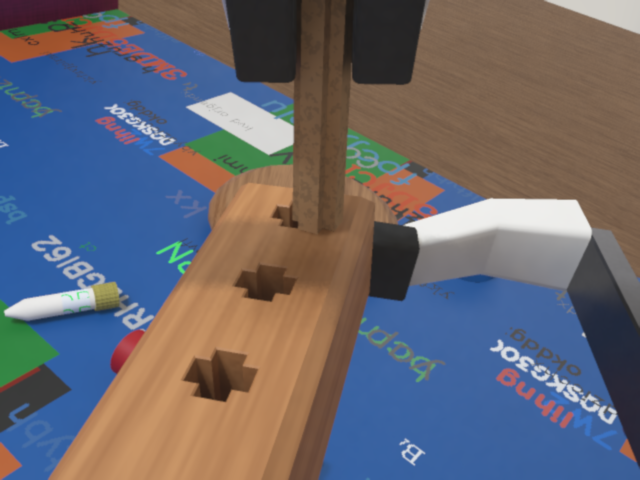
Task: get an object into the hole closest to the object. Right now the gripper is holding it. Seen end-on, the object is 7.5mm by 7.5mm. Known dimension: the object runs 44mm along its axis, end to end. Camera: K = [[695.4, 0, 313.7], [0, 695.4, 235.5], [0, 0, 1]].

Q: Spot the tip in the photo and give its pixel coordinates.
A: (317, 221)

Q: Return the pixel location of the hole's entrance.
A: (298, 214)

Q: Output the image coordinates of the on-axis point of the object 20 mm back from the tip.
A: (321, 107)

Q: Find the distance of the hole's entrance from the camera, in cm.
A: 11.7 cm

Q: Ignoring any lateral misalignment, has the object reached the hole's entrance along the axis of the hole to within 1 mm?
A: Yes

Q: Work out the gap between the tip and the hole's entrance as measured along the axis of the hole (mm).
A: 0

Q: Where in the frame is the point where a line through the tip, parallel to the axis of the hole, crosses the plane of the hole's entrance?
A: (317, 222)

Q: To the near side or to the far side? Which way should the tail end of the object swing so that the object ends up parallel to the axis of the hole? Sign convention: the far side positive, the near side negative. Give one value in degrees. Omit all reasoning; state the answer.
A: 0

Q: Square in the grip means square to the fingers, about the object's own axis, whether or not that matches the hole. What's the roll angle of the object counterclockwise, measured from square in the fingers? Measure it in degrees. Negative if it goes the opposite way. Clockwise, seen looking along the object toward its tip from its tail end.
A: -24

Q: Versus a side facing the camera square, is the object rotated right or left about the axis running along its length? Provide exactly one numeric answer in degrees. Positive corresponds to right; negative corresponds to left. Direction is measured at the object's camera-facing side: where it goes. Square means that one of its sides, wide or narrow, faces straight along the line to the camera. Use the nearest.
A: -24

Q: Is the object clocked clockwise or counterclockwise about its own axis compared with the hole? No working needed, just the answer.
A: Clockwise

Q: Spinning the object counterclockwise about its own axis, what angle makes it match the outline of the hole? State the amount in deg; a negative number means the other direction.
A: 12

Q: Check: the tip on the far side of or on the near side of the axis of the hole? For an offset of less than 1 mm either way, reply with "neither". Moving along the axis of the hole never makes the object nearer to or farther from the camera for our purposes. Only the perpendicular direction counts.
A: Near side
